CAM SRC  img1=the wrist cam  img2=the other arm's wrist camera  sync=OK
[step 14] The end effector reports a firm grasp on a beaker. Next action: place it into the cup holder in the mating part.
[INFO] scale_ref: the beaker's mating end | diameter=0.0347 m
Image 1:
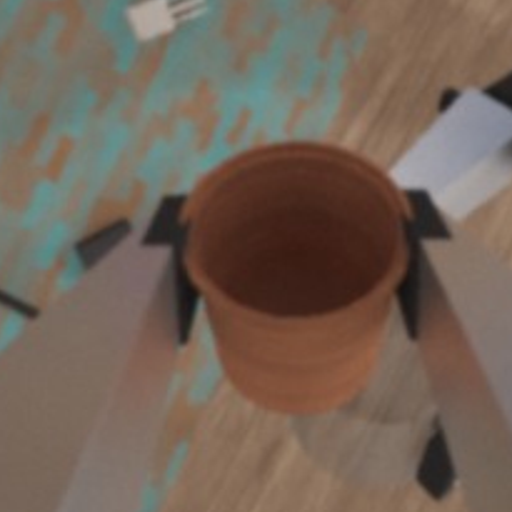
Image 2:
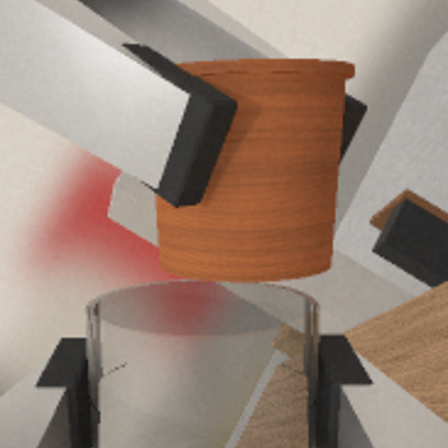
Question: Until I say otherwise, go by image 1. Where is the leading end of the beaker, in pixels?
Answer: x=298, y=335

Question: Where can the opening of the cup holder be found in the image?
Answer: x=380, y=328

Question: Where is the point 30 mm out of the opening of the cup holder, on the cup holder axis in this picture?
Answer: x=391, y=244

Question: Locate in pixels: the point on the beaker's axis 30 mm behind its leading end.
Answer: x=296, y=248

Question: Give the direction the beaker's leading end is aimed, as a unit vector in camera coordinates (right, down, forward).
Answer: [0.02, 0.71, 0.70]

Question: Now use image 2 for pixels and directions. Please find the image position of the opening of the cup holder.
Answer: x=201, y=303

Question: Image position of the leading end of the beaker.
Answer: x=244, y=263

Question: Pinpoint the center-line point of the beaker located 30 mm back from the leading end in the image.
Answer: x=245, y=111

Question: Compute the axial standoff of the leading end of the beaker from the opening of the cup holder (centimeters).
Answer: 0.4 cm

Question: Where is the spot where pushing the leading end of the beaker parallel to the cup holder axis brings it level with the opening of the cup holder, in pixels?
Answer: x=244, y=283

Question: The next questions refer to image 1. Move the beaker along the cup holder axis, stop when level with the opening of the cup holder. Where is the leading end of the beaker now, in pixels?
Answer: x=298, y=345

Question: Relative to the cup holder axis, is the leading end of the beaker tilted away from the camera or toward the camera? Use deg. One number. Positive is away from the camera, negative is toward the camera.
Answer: 0.0

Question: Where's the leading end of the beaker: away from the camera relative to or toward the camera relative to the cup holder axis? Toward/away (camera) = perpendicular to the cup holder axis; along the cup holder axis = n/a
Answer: toward

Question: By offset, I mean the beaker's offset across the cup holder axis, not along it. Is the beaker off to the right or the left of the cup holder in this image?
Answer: The left

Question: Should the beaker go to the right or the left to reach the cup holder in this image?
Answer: The right
